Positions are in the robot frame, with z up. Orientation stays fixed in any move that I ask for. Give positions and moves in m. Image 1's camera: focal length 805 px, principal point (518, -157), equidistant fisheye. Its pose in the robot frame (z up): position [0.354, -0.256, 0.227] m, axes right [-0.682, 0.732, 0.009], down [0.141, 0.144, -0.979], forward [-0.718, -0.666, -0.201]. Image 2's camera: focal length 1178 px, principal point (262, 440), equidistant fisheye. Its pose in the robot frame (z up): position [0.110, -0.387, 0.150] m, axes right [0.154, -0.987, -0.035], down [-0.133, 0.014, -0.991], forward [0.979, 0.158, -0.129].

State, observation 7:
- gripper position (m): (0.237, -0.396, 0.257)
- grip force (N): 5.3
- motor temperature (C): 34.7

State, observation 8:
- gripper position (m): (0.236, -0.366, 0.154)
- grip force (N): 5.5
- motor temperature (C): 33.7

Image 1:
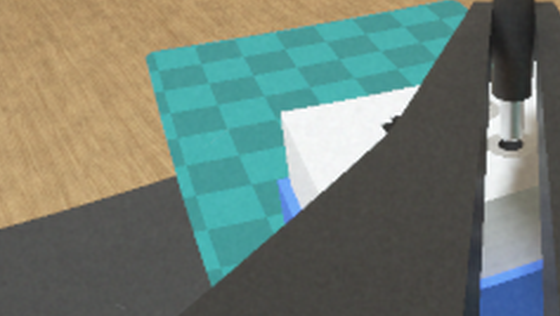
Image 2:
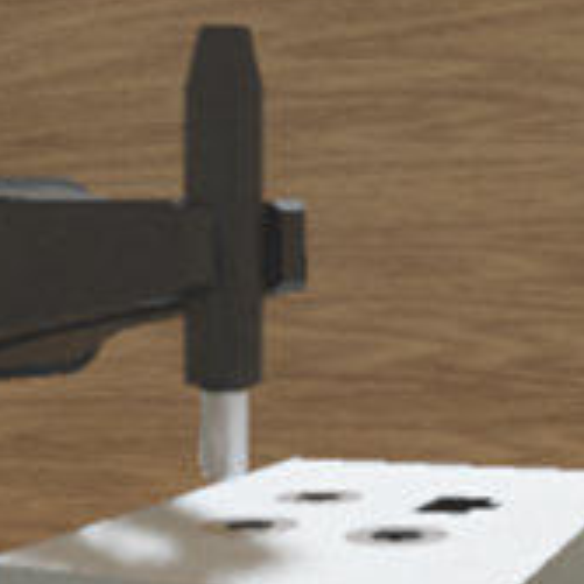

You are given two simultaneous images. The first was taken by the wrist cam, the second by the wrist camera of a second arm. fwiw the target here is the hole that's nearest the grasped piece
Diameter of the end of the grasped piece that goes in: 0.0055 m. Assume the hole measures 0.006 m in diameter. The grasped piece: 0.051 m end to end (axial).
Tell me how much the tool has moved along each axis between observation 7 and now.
(-0.001, 0.030, -0.103)
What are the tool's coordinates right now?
(0.236, -0.366, 0.154)
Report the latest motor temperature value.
33.7 C
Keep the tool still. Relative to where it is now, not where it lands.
(0.000, 0.000, 0.000)
